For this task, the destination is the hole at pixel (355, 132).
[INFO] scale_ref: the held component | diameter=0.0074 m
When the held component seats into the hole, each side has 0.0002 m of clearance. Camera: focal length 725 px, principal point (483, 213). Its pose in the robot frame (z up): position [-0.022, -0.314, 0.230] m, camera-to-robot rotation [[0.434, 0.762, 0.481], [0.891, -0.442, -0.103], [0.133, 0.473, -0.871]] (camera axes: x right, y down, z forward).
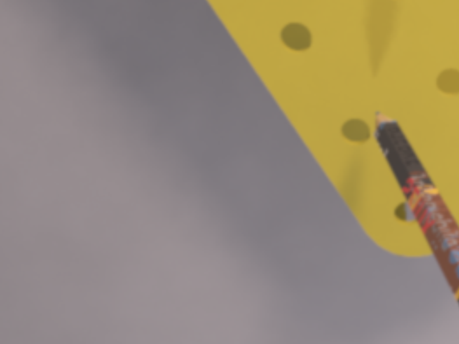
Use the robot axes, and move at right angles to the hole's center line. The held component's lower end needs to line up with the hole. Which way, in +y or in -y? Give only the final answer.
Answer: -y

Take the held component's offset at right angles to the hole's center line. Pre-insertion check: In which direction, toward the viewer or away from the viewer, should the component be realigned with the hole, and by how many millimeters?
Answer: Away from the viewer, 9.0 mm

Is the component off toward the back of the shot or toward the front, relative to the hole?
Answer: Toward the front

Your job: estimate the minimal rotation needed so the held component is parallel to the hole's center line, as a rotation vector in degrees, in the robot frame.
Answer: [9, -6, 0]

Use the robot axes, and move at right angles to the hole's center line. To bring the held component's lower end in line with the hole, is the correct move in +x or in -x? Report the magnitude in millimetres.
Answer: 4.8 mm +x

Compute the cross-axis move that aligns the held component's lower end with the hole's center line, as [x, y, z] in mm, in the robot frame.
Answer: [4.8, -9.5, 0.0]

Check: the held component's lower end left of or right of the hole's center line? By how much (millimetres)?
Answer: 5.6 mm right

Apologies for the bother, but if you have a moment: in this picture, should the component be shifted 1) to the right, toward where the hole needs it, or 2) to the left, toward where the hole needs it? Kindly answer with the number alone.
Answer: 2

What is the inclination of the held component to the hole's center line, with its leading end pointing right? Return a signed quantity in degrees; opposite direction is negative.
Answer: -10.8
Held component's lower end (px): (377, 112)
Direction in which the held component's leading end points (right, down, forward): [-0.32, -0.47, 0.82]
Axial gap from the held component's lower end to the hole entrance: 8.7 mm
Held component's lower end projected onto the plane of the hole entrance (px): (377, 101)
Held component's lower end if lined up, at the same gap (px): (355, 144)
